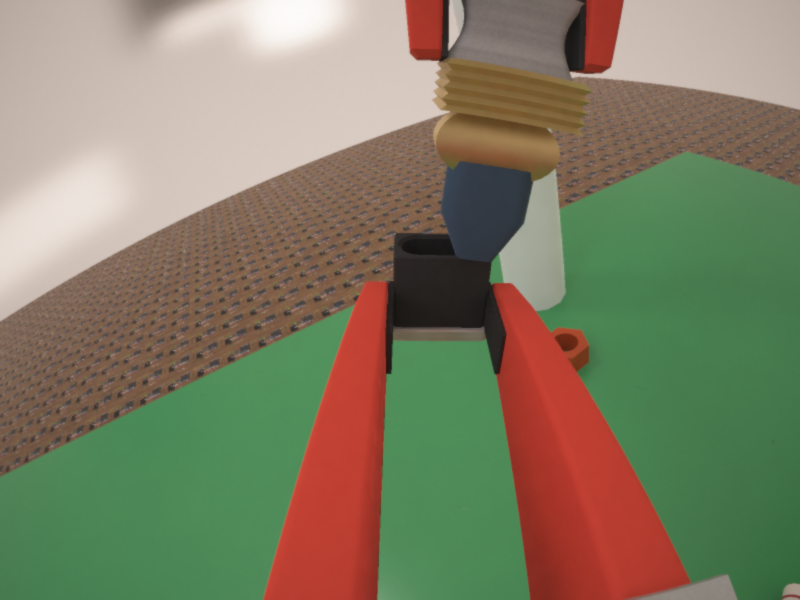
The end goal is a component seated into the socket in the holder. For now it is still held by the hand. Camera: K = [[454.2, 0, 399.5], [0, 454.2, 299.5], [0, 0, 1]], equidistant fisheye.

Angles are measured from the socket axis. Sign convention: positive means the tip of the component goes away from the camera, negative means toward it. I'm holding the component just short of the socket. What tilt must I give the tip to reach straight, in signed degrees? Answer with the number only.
4.6
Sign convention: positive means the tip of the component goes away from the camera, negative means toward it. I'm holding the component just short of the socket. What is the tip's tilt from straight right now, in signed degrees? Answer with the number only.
-4.6
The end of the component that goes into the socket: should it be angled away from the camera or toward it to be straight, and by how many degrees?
Away from the camera, 4.6°
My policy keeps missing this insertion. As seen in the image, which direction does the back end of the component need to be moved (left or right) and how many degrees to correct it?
Left, 5.7 degrees
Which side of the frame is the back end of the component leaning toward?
Right
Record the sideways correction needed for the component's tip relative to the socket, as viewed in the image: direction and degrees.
Right, 5.7°
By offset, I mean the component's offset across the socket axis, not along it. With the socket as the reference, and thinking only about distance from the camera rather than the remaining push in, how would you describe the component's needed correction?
Further from the camera
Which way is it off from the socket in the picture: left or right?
Right
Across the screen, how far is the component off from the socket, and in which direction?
9 mm to the right
